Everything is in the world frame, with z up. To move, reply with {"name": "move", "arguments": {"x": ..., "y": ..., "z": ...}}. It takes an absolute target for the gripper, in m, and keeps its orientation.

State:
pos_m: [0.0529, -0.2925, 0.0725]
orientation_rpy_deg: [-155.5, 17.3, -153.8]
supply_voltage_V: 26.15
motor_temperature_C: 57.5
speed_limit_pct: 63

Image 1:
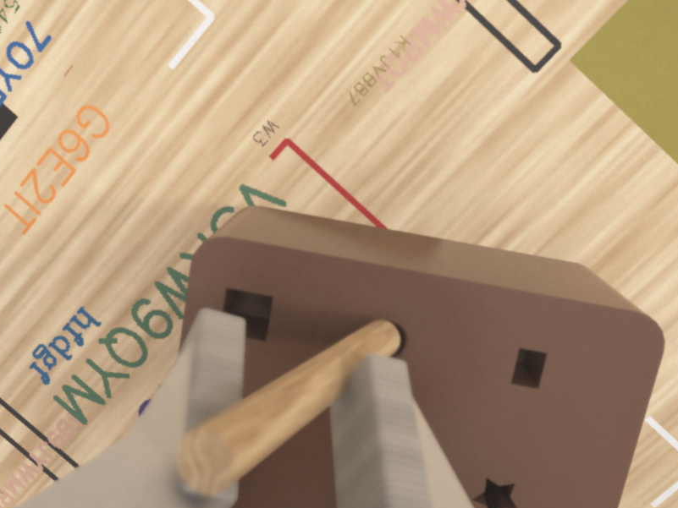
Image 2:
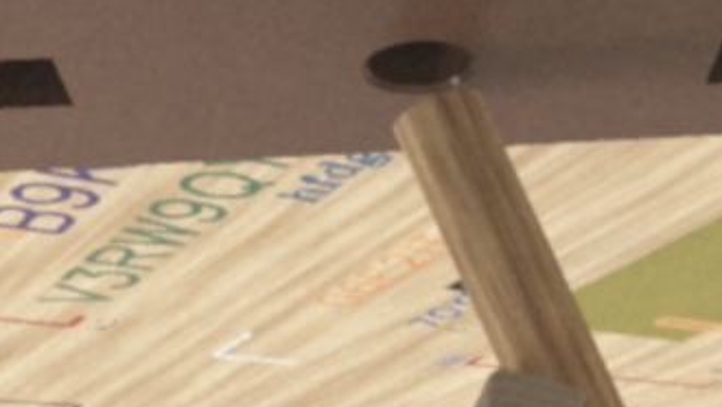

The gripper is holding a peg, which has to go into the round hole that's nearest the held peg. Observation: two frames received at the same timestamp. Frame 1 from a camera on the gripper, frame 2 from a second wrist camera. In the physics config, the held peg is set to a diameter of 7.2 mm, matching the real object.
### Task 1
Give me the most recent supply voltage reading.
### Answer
26.15 V
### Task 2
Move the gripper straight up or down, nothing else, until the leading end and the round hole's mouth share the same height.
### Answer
{"name": "move", "arguments": {"x": 0.0529, "y": -0.2925, "z": 0.0695}}
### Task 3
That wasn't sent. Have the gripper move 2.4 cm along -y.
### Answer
{"name": "move", "arguments": {"x": 0.0529, "y": -0.3165, "z": 0.0725}}
